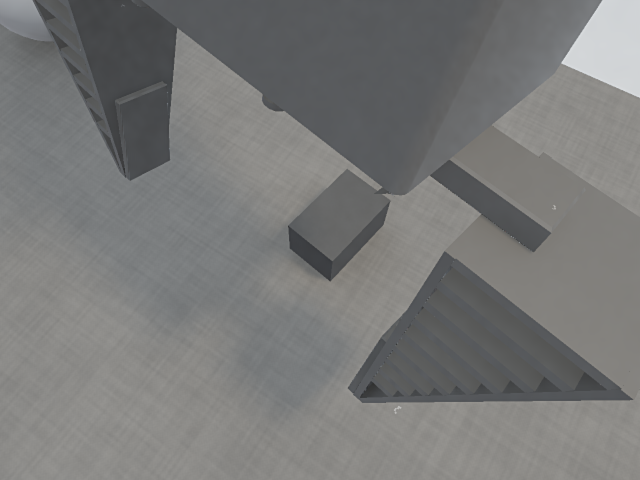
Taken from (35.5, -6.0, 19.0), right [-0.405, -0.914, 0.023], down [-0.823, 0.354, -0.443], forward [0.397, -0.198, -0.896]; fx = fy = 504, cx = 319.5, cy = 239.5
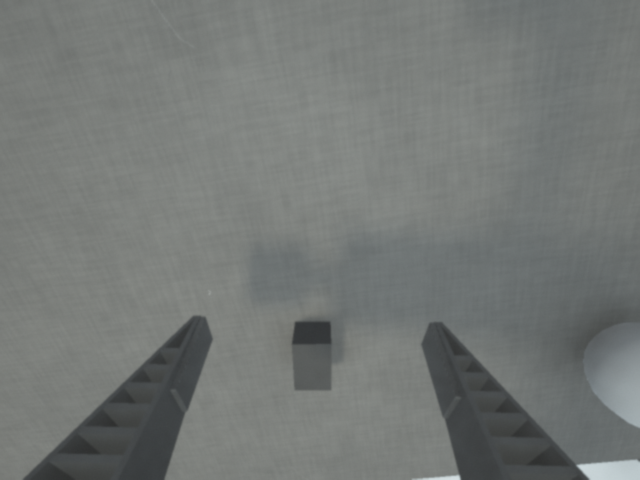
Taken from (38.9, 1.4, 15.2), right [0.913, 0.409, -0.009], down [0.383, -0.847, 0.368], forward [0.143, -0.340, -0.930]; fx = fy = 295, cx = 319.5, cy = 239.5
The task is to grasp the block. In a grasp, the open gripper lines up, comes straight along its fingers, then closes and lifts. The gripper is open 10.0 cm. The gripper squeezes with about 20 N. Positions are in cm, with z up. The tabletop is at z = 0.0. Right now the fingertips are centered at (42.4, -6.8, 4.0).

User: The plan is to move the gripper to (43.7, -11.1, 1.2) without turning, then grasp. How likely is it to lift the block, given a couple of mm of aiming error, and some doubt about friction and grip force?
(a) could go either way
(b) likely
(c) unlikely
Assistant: b

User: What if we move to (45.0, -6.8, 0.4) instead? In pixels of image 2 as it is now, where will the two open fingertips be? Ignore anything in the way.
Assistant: (275, 303) and (443, 307)

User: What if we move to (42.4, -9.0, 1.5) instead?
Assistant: (215, 326) and (390, 330)

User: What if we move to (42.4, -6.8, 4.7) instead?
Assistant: (204, 336) and (429, 342)

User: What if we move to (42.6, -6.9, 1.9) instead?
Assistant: (228, 303) and (414, 308)

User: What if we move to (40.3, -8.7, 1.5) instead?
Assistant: (180, 310) and (359, 315)

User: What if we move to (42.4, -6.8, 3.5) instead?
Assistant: (213, 320) and (421, 326)

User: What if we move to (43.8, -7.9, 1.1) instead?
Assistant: (246, 315) and (419, 320)
